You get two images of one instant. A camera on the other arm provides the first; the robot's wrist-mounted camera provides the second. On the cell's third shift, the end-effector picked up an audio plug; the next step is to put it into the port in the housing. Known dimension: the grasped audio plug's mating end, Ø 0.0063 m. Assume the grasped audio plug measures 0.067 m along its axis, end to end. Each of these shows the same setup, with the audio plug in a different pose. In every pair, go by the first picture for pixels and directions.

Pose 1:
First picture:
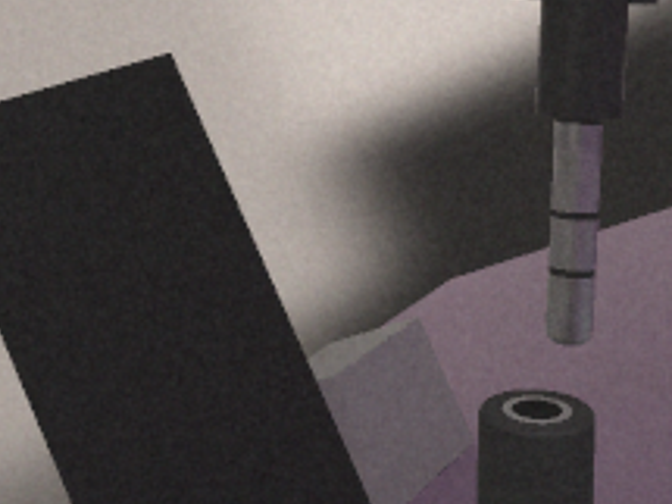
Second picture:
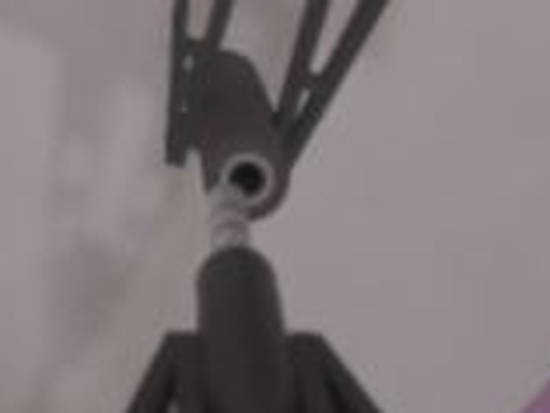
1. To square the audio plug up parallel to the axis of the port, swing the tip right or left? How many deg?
1° right
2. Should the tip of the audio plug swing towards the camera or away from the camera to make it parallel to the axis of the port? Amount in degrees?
3° away
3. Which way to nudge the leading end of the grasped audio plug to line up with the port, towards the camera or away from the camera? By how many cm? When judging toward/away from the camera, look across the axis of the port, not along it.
0.18 cm towards
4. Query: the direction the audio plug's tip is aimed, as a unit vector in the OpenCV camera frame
[-0.05, 1.00, -0.03]

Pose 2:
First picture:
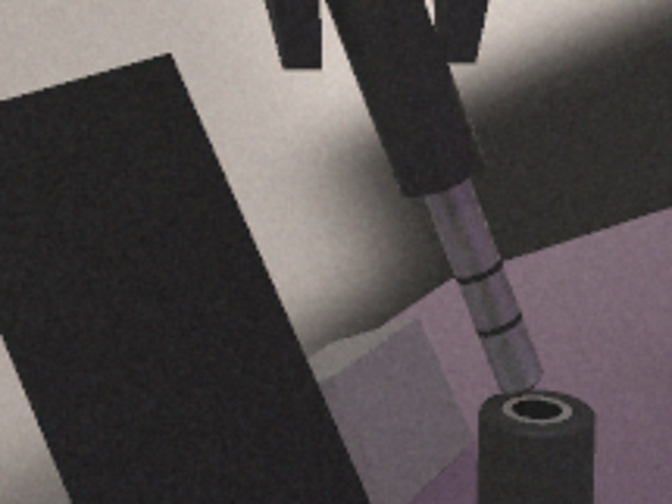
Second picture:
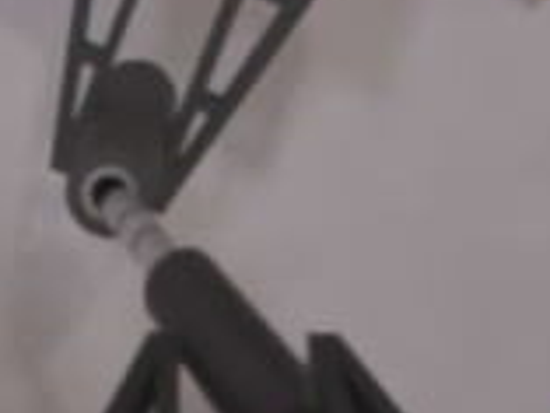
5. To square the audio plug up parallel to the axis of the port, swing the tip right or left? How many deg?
22° left
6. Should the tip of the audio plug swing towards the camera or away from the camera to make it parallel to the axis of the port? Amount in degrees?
7° towards
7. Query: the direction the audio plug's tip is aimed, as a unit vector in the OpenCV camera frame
[0.35, 0.93, 0.11]

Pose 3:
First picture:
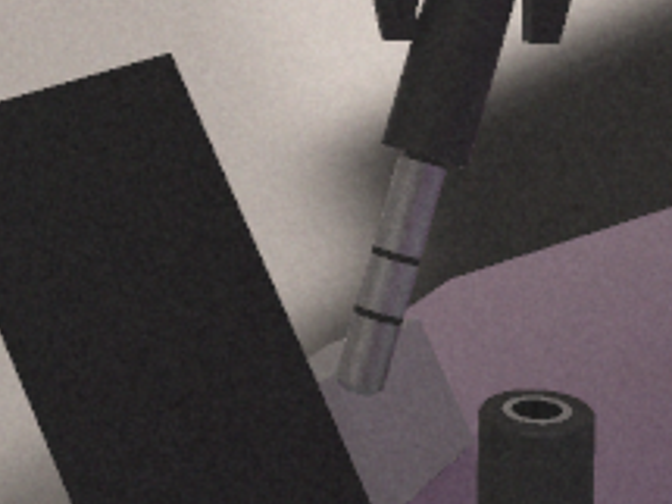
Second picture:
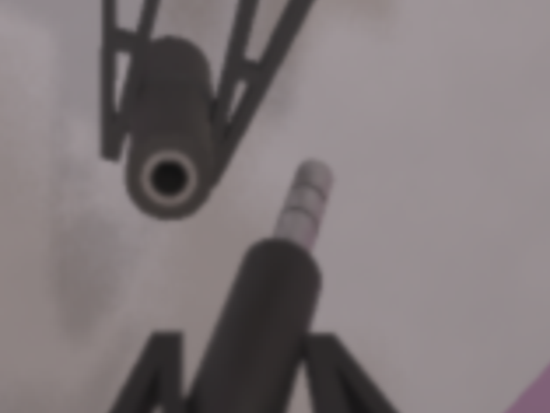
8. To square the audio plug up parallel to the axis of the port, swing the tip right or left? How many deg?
14° right
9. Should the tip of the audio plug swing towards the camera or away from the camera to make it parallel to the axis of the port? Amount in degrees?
10° away
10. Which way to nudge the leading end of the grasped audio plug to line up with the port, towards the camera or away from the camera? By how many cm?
0.78 cm away
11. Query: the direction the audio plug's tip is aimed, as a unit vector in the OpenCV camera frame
[-0.27, 0.95, -0.16]

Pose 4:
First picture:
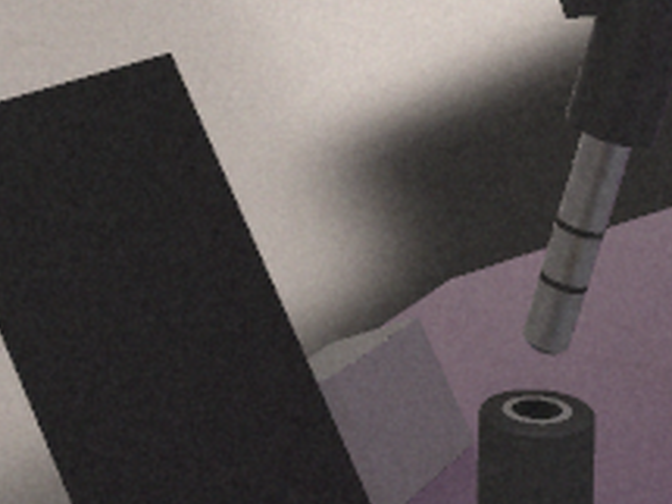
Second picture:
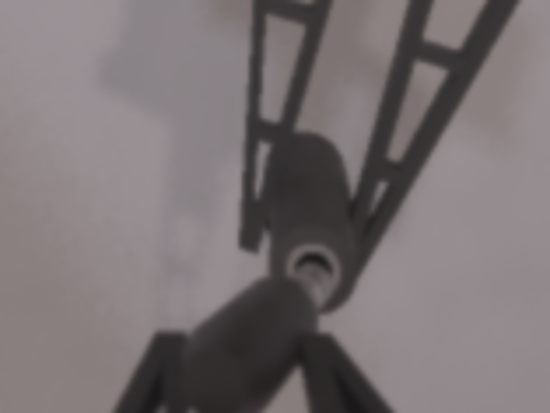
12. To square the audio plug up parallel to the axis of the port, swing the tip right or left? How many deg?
15° right
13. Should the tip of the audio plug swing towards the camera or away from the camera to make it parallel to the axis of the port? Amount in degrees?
7° towards
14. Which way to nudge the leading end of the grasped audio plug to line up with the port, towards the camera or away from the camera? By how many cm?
0.12 cm away
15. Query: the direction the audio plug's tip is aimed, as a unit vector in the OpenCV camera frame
[-0.27, 0.95, 0.15]

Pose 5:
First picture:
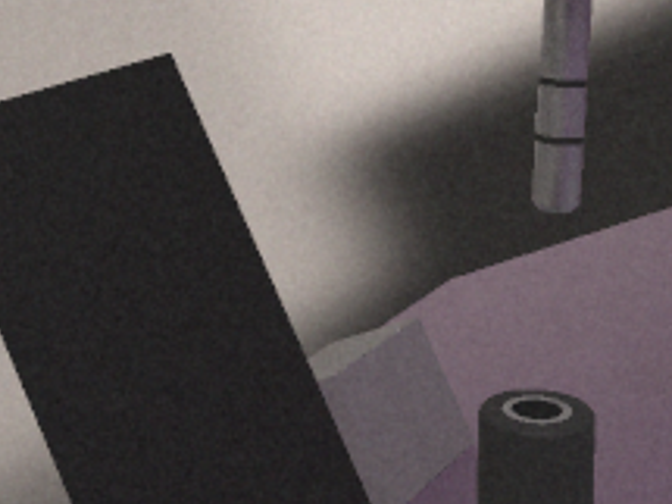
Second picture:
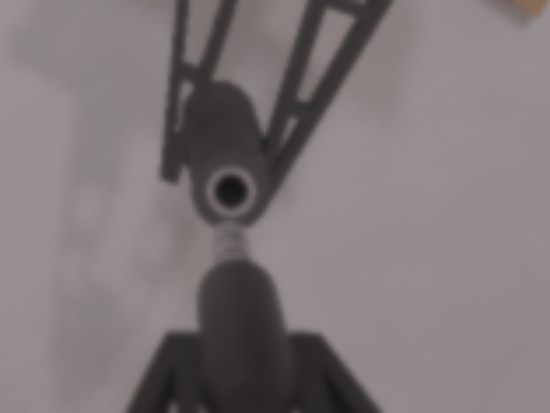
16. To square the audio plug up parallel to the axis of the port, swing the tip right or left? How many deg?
2° right
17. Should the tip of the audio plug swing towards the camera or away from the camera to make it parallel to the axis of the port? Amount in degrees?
2° towards
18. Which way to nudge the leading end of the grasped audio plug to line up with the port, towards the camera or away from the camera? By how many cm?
0.05 cm towards
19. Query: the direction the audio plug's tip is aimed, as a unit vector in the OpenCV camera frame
[-0.05, 1.00, 0.06]

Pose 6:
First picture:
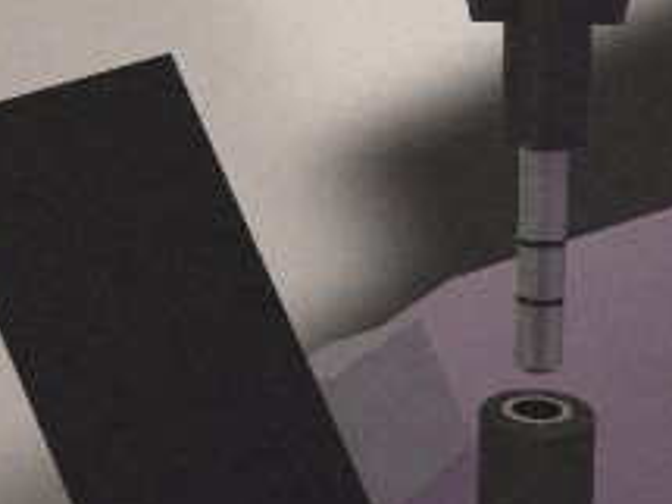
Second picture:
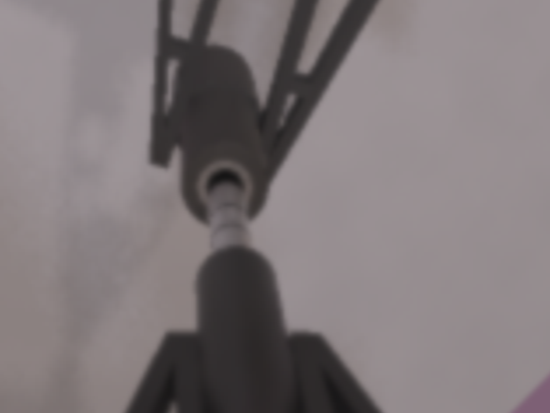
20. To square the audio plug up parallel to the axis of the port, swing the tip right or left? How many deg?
0°
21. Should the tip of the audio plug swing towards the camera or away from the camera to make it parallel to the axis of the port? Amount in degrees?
0°
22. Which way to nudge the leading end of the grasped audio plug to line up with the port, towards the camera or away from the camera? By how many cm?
0.00 cm
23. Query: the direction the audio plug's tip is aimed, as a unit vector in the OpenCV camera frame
[-0.03, 1.00, 0.01]
